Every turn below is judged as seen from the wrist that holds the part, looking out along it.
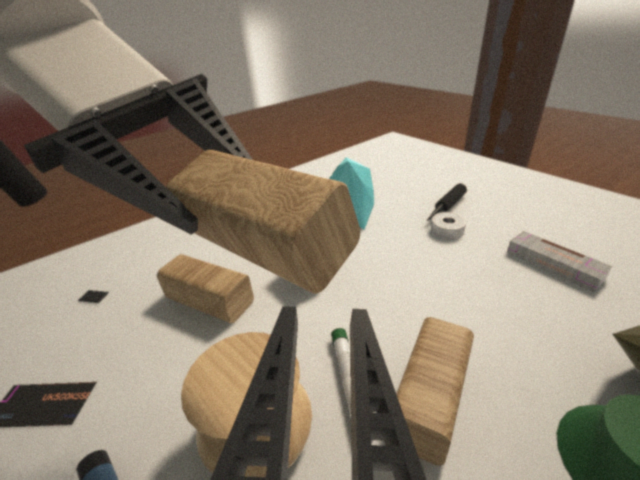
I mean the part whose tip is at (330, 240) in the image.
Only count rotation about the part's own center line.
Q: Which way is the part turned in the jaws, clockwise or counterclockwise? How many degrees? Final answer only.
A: Clockwise, 11.5 degrees

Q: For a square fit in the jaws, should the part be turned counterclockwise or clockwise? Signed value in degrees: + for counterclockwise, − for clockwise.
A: 11.5
